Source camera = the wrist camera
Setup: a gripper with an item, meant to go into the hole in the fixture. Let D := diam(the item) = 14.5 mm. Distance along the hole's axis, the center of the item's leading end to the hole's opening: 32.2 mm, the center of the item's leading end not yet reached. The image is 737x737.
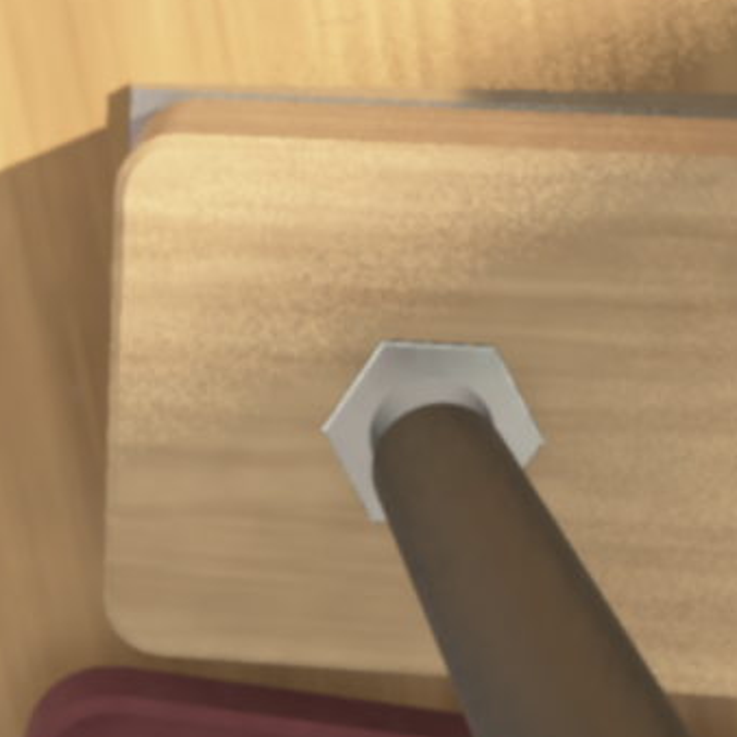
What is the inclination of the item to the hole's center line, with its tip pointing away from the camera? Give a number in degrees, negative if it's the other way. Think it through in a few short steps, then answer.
Tip at [440, 468]
50 mm back along its center line: [532, 648]
If it were straight, that would be at [460, 658]
The difference has a component of 2.1 px towards the camera
At about 11.19 px/mm, that's 2.1 / 11.19 = 0.2 mm
Its rear end leans asin(0.2 / 50) = 0° that way
Final answer: 0

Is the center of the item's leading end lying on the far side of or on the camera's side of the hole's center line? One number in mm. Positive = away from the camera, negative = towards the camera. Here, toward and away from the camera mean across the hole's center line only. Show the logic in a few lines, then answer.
Tip at [440, 468], hole at [432, 437]
Gap along the axis ≈ 32.2 mm
Pushed straight in, it lands at [431, 383]
Its miss has a component of 53.8 px towards the camera
Scale that way ≈ 7.99 px/mm
Offset = 53.8 / 7.99 = 6.7 mm
Final answer: -6.7

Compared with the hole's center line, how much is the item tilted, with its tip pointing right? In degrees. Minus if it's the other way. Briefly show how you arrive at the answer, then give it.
Tip at [440, 468]
50 mm back along its center line: [532, 648]
If it were straight, that would be at [460, 658]
The difference has a component of 73.1 px right
At about 12.25 px/mm, that's 73.1 / 12.25 = 6.0 mm
Its rear end leans asin(6.0 / 50) = 7° that way, so its tip points left
Final answer: -7

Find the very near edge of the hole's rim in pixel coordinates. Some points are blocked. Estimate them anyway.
[426, 377]

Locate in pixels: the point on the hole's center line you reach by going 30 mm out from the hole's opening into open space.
[440, 522]

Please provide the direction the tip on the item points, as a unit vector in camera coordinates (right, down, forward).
[0.02, -0.24, 0.97]
